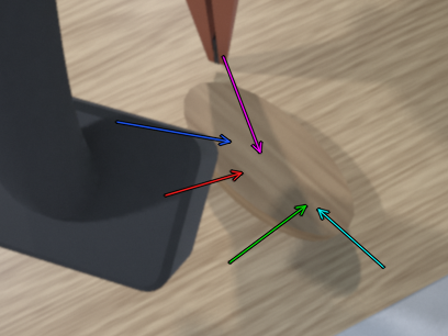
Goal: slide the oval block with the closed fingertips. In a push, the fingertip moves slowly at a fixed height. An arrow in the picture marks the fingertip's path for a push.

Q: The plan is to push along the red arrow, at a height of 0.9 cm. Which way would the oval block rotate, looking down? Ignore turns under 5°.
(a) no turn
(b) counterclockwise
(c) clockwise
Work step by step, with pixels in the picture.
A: The push goes from (165, 195) to (241, 173).
In the picture, it goes mostly right.
The center of mass is at (265, 163).
The push's line passes through the center of mass.
Pushing right, through the center of mass, slides it with almost no turn.
Answer: a
